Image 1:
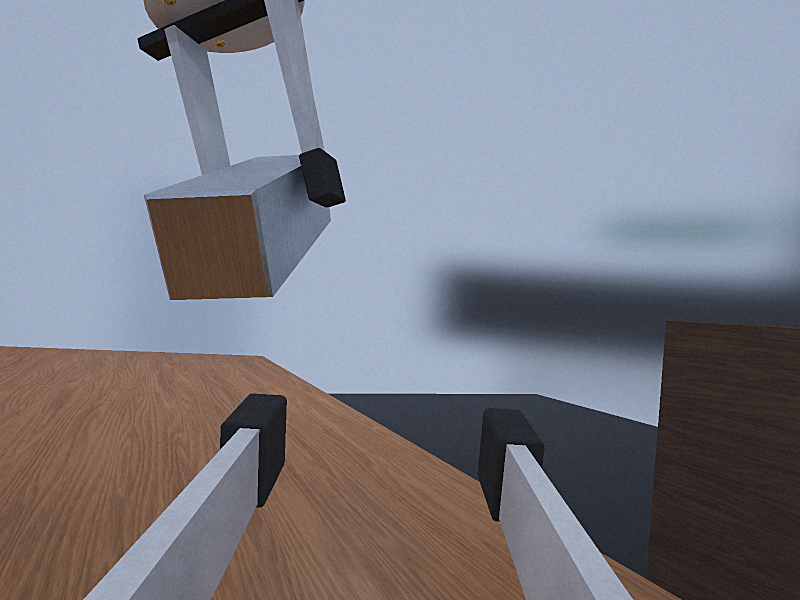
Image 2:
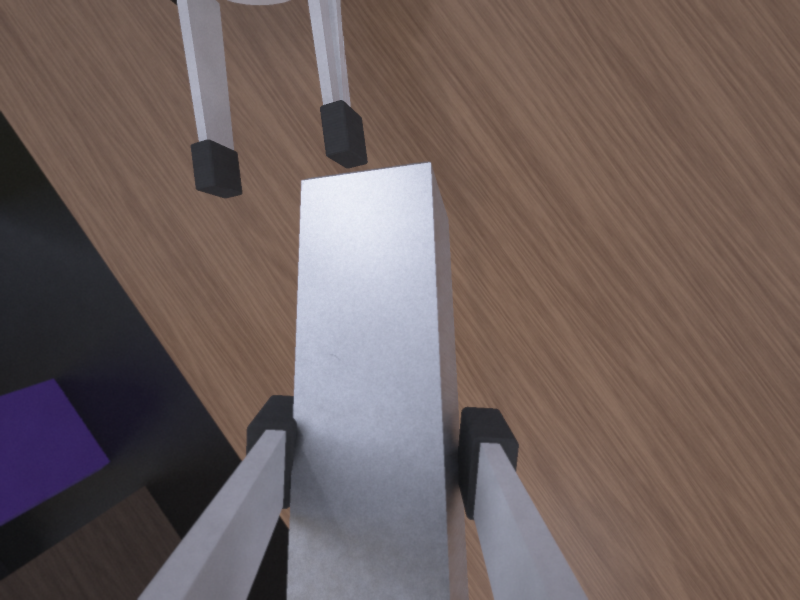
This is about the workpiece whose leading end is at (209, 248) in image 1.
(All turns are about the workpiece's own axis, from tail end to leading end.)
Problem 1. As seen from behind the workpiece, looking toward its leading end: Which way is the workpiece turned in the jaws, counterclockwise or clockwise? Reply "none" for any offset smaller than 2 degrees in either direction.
Counterclockwise

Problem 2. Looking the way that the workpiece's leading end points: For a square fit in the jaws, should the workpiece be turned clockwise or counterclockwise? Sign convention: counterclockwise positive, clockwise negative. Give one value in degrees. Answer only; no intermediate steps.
-15

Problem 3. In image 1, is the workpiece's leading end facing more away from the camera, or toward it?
Toward
